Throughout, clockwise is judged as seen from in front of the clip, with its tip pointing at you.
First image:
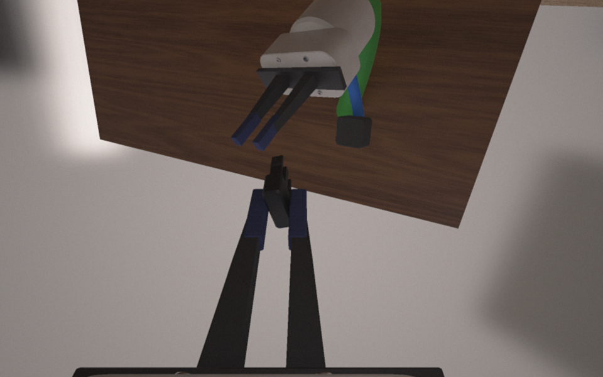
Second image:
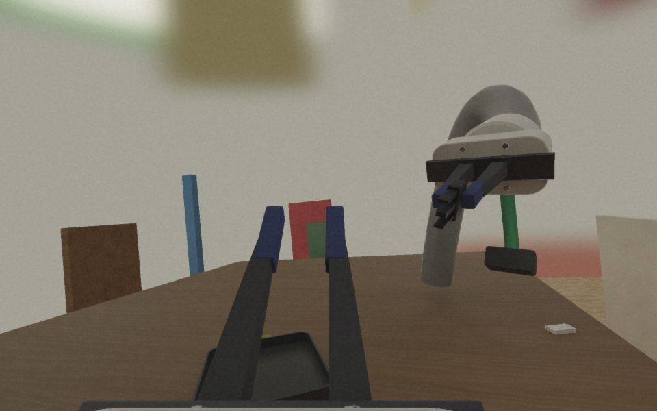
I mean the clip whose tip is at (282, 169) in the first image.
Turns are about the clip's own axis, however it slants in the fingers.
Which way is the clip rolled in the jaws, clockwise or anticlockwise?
Clockwise
